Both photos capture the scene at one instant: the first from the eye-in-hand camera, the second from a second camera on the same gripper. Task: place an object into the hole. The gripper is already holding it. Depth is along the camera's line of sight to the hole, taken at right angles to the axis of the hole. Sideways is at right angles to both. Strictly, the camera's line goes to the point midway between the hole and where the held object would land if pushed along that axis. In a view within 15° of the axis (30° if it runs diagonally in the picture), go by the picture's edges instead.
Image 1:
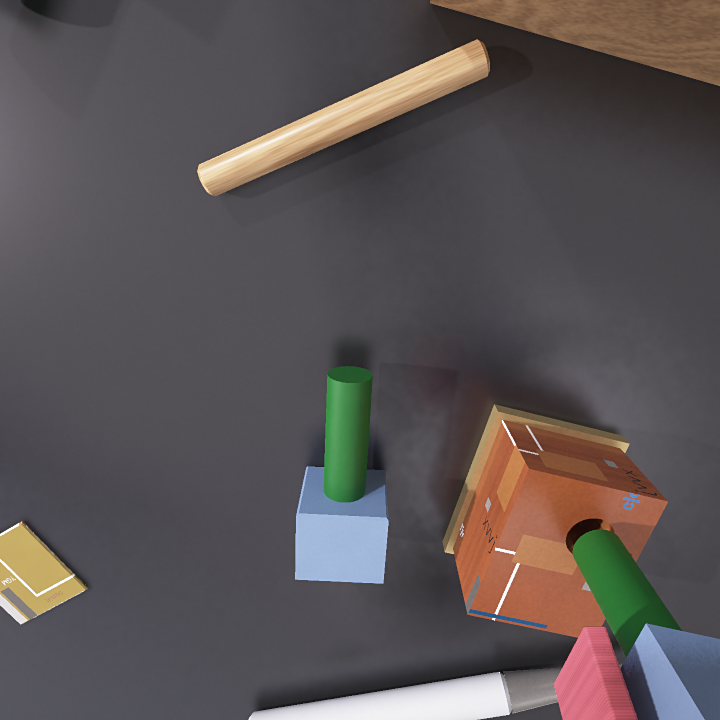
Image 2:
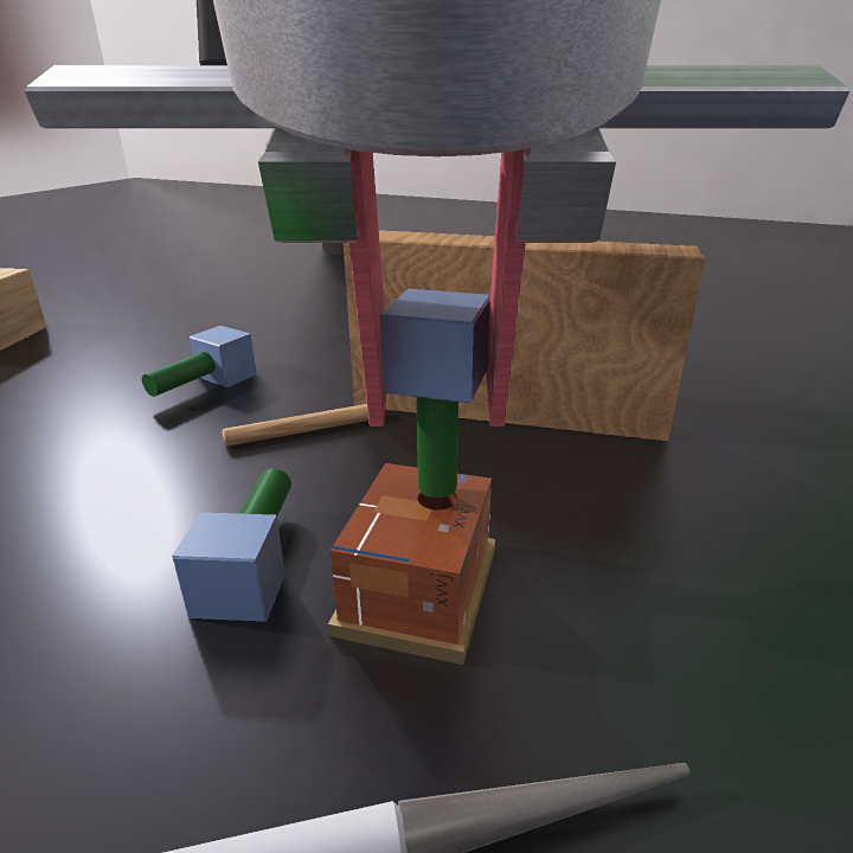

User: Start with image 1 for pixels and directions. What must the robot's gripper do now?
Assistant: It's lined up and straight, so push it straight in.
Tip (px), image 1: (597, 549)
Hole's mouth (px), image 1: (590, 538)
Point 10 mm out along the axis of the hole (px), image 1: (611, 574)
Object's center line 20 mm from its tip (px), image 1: (648, 634)
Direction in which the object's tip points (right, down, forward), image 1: [0.00, -0.34, 0.94]
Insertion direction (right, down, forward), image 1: [0.00, -0.33, 0.94]
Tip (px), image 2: (437, 486)
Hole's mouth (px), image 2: (437, 498)
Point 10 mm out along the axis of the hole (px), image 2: (437, 463)
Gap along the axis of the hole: 3.4 mm
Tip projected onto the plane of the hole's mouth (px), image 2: (437, 497)
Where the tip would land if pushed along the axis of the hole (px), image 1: (590, 538)
